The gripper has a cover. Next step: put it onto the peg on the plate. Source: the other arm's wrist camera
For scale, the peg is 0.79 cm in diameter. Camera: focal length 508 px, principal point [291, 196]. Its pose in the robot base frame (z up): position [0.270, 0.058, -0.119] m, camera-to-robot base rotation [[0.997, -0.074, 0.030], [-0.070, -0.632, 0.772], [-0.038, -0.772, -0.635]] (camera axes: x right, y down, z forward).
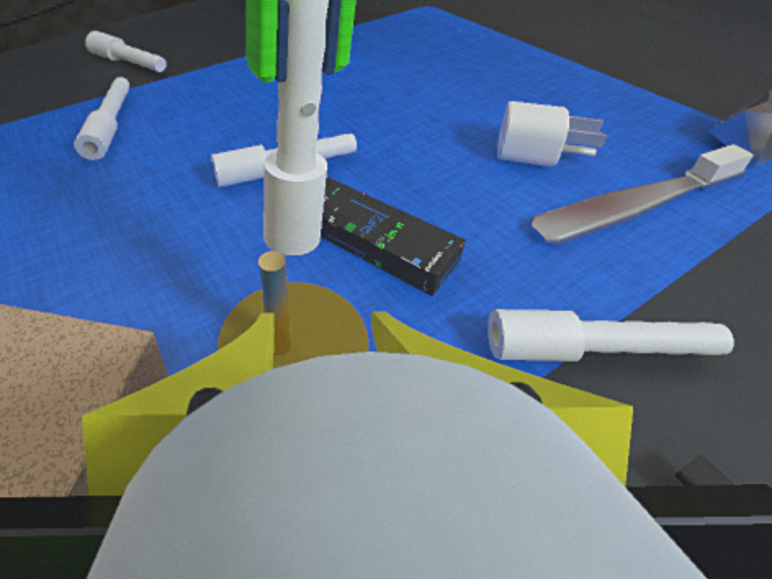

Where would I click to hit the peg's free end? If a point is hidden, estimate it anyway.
[272, 260]
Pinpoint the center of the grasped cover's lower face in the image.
[291, 237]
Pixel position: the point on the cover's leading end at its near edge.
[293, 256]
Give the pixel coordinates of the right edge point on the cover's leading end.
[319, 236]
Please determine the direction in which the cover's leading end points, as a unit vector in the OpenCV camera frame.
[-0.04, 0.81, 0.59]
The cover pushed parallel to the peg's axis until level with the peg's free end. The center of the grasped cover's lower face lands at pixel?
[292, 256]
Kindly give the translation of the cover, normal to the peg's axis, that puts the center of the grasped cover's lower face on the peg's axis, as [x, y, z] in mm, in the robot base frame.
[-6.1, -0.9, 0.0]
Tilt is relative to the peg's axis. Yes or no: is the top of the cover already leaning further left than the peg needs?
no
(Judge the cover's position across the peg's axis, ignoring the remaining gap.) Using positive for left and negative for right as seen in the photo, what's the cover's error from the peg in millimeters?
-6.1 mm
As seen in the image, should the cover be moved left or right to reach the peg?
Left
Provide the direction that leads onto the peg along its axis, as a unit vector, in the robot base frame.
[0.00, 0.00, -1.00]
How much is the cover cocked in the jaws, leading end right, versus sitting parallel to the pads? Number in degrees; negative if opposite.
0
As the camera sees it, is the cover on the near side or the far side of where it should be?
the far side
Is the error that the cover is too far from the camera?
Yes
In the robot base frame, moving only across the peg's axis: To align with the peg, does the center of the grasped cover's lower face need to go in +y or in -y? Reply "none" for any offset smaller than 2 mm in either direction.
none
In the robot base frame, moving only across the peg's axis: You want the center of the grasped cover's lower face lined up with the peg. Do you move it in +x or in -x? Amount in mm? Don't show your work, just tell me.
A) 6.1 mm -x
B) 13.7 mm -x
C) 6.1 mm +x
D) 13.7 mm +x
A
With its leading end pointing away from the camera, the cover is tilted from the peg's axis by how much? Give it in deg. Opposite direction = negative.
-3
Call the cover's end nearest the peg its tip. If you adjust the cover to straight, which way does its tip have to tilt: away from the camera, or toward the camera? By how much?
Away from the camera, 3 degrees
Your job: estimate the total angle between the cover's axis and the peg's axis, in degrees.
6
